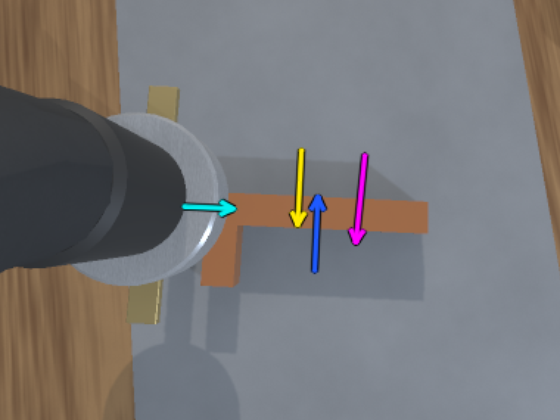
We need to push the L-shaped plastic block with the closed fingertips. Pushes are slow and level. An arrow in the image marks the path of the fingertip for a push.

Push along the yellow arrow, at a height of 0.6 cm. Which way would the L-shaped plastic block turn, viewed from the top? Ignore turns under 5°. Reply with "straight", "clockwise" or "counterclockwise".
straight
